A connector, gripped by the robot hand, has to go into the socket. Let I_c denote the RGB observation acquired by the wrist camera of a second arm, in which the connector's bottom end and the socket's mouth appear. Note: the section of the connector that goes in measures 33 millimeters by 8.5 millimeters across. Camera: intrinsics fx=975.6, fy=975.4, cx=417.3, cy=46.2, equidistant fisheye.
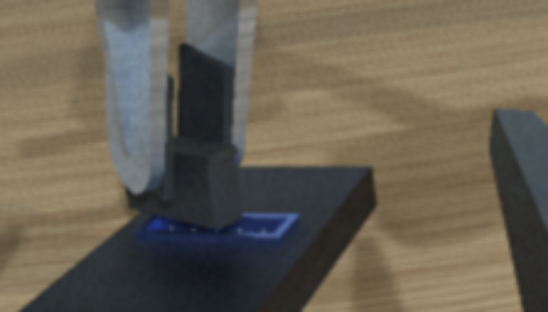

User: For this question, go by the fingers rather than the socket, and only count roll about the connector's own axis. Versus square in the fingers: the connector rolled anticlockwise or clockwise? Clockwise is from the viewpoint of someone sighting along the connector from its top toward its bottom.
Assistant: anticlockwise
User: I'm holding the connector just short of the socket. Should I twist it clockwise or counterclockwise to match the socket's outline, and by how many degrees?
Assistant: Counterclockwise, 21 degrees.
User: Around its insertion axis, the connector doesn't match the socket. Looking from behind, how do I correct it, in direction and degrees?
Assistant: Counter-clockwise by 21°
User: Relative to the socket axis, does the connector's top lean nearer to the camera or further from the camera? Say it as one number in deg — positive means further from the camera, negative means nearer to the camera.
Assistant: 2
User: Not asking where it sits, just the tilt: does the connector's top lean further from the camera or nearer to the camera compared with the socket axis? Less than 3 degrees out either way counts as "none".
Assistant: none
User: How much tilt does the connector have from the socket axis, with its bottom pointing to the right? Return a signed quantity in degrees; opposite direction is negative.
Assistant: -1
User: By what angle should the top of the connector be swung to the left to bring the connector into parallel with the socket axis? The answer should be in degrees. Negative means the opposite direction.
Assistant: 1
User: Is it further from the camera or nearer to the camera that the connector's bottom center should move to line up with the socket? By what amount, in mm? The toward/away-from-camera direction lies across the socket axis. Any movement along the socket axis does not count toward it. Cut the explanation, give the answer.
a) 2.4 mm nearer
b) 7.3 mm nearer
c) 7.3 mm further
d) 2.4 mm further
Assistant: b
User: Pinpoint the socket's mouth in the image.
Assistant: (215,223)
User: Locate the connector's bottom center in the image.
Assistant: (183,213)
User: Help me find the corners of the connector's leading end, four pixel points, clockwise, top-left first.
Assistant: (127,208), (153,198), (245,217), (218,230)
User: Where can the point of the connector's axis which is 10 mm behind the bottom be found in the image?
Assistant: (176,173)
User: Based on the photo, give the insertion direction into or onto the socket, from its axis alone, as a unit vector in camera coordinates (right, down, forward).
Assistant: [0.10, 0.97, 0.22]
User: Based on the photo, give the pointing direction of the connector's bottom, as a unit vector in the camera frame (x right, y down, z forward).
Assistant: [0.10, 0.98, 0.19]
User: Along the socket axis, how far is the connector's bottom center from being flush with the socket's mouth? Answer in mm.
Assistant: 1.1 mm
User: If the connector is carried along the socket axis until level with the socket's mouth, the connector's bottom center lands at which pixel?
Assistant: (184,217)
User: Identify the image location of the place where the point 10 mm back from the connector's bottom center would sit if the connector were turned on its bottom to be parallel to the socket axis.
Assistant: (175,173)
